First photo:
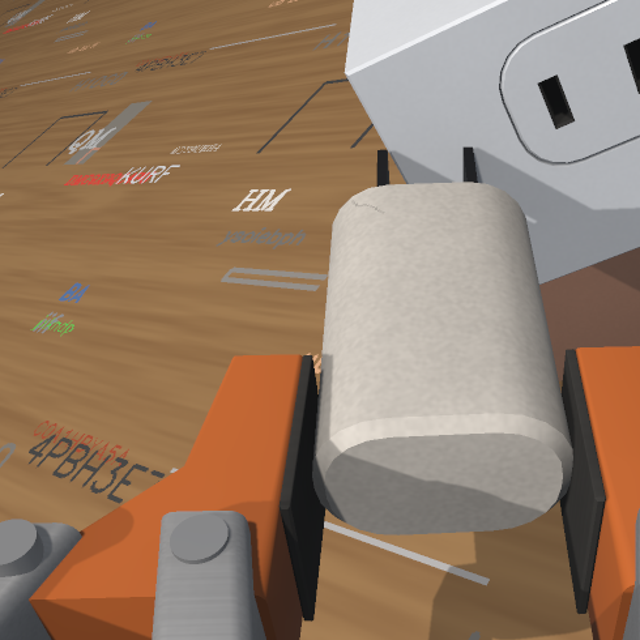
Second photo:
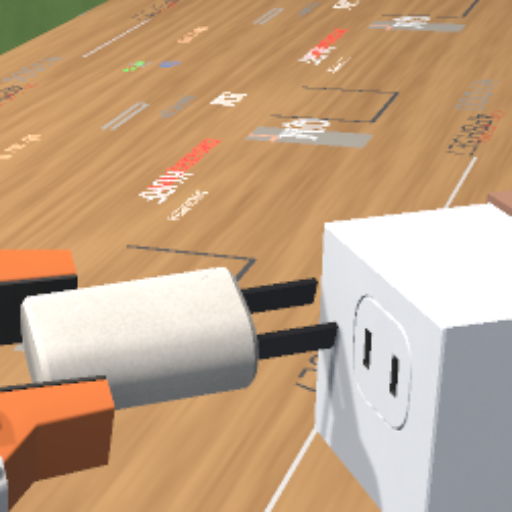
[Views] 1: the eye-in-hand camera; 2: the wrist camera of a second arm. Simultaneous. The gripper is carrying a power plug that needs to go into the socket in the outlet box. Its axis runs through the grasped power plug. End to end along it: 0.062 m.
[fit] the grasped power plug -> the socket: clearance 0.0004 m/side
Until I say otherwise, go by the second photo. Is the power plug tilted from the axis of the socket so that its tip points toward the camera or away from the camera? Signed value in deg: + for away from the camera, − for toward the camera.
-1

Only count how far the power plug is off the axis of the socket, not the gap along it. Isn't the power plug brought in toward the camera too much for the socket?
No

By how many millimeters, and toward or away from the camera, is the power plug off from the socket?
25 mm away from the camera.

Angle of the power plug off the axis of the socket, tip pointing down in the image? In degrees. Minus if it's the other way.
-2

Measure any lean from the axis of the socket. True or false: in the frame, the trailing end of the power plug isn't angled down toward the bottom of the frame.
False

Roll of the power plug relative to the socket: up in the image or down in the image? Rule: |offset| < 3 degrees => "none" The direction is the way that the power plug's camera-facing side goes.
down

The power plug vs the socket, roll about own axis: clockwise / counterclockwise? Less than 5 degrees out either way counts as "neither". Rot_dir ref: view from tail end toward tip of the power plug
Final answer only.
clockwise

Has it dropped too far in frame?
No

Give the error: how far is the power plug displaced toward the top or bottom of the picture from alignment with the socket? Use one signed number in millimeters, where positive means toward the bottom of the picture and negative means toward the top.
-11 mm
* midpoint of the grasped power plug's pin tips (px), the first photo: (425, 165)
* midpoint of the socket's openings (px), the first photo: (598, 84)
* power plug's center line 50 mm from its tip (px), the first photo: (439, 402)
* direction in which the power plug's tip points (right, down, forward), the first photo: [-0.05, -0.70, 0.72]
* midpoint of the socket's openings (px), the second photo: (380, 362)
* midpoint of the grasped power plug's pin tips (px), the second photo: (325, 312)
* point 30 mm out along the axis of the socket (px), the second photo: (228, 383)
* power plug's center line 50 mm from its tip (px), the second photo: (89, 350)
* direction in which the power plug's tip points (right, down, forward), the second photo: [0.97, -0.18, 0.15]
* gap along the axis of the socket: 0 mm
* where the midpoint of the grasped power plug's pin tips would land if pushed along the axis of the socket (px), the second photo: (326, 312)
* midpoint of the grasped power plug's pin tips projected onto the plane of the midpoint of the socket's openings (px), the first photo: (425, 164)
